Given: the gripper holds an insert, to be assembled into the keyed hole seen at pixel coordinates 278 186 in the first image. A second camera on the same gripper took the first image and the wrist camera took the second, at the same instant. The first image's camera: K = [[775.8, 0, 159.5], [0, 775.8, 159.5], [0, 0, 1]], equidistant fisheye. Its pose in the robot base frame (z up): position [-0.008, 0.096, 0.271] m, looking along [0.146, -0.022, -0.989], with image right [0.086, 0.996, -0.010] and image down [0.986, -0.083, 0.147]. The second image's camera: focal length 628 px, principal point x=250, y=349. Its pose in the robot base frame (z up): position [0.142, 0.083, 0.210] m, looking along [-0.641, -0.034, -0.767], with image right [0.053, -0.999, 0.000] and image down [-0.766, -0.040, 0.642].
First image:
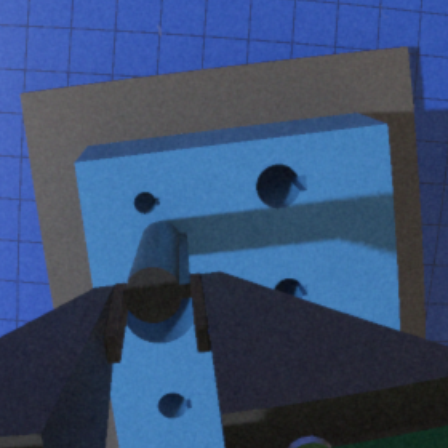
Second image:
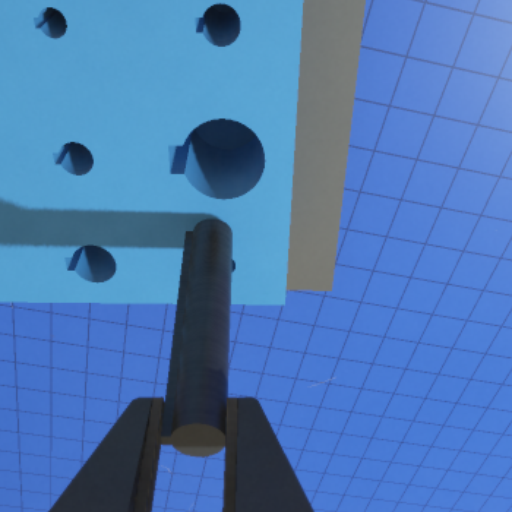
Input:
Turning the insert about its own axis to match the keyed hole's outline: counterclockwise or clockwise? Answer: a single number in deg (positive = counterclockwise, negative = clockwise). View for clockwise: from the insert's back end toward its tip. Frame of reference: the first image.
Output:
-1
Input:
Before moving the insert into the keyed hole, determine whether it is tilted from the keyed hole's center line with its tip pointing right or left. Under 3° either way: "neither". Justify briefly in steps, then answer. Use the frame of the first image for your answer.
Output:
Tip at x=161, y=240
50 mm back along its center line: x=156, y=273
If it were straight, that would be at x=159, y=293
The difference has a component of 3.1 px left
At about 4.29 px/mm, that's 3.1 / 4.29 = 0.7 mm
Its back end leans asin(0.7 / 50) = 1° that way, so its tip points right
Answer: neither
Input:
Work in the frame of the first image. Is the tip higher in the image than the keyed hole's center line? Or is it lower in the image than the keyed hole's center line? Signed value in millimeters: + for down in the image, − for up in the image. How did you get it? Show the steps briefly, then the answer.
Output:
Tip at x=161, y=240, keyed hole at x=278, y=186
Gap along the axis ≈ 1.9 mm
Pushed straight in, it lands at x=161, y=239
Its miss has a component of 52.7 px down in the image
Scale that way ≈ 3.29 px/mm
Offset = 52.7 / 3.29 = 16.0 mm
Answer: 16.0
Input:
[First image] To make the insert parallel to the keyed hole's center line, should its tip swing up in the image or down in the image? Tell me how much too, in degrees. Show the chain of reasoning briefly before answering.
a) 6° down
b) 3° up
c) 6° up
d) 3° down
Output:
Tip at x=161, y=240
50 mm back along its center line: x=156, y=273
If it were straight, that would be at x=159, y=293
The difference has a component of 20.1 px up in the image
At about 4.07 px/mm, that's 20.1 / 4.07 = 4.9 mm
Its back end leans asin(4.9 / 50) = 6° that way, so its tip points down in the image
Answer: c
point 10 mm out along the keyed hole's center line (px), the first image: x=283, y=192
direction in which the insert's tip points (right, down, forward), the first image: [0.02, -0.05, 1.00]
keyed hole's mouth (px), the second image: x=94, y=264
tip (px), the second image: x=212, y=235
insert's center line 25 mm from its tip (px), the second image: x=208, y=291
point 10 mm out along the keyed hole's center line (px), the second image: x=87, y=282
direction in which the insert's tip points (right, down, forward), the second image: [0.00, -0.72, 0.70]
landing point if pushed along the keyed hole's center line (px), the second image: x=213, y=232
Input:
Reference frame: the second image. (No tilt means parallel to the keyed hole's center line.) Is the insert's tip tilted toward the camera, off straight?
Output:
Yes.
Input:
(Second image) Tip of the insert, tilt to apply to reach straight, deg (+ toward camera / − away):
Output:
-5°
